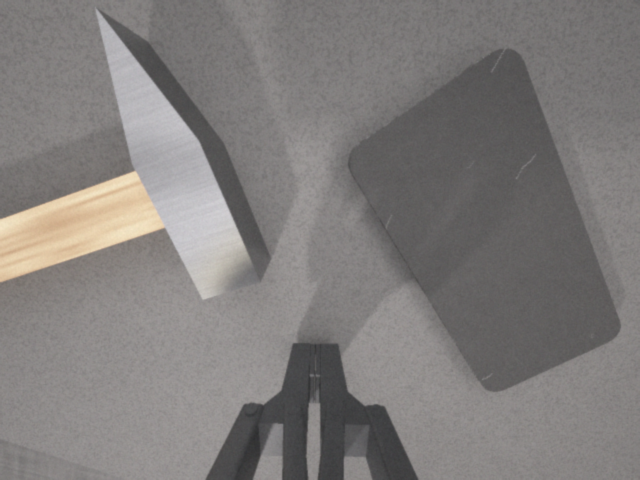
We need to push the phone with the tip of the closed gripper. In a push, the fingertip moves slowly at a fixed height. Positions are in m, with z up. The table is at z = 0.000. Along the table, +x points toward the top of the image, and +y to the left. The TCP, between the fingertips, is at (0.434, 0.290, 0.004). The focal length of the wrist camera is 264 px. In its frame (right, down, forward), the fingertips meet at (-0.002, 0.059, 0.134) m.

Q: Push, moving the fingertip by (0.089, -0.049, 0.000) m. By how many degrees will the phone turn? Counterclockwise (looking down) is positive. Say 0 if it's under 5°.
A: -28

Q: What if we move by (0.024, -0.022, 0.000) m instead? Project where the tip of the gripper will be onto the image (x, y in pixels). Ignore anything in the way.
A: (360, 314)

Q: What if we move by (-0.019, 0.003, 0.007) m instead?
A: (310, 396)

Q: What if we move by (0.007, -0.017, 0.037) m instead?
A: (360, 413)
